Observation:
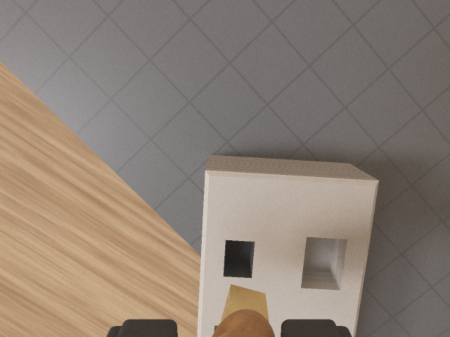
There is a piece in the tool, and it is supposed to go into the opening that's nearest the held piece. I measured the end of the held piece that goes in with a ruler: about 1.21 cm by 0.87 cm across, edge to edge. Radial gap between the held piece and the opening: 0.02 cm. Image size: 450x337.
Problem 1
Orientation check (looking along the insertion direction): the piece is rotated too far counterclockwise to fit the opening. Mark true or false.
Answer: False

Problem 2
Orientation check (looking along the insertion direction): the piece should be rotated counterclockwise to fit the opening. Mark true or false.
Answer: True

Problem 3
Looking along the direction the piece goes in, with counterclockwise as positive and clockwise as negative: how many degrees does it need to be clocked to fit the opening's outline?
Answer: 10.9°

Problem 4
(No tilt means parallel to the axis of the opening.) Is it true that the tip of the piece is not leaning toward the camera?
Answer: Yes

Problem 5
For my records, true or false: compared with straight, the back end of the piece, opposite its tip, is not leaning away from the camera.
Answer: True

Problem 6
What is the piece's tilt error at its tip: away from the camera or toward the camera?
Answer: The tip is off by 5.4° away from the camera.

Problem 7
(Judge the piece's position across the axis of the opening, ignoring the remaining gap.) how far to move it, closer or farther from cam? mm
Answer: closer, 2 mm
